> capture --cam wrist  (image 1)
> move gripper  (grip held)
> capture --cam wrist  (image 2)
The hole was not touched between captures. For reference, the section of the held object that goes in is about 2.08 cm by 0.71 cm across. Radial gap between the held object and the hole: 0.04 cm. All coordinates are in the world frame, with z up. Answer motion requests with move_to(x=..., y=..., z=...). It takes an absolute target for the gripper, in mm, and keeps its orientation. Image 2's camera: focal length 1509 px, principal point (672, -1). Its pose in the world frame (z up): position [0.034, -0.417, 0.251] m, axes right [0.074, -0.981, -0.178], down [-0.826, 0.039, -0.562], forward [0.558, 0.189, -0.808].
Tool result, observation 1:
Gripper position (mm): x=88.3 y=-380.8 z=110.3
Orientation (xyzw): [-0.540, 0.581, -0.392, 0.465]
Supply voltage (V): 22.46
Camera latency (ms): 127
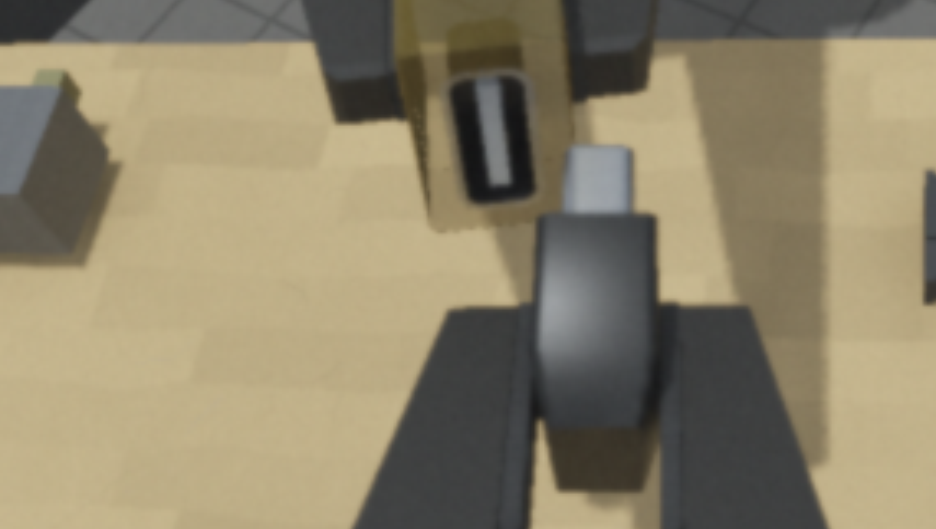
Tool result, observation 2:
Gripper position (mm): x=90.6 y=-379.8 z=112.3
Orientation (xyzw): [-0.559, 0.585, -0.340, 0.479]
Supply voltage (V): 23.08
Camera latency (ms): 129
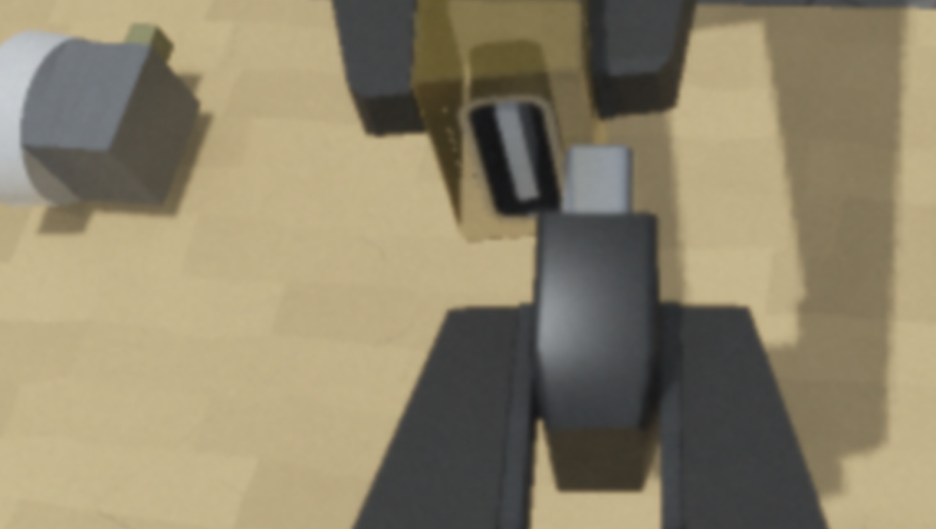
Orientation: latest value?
[-0.559, 0.585, -0.340, 0.479]

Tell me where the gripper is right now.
x=90.6 y=-379.8 z=112.3

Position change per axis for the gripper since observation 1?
x=2.3 y=1.0 z=2.0
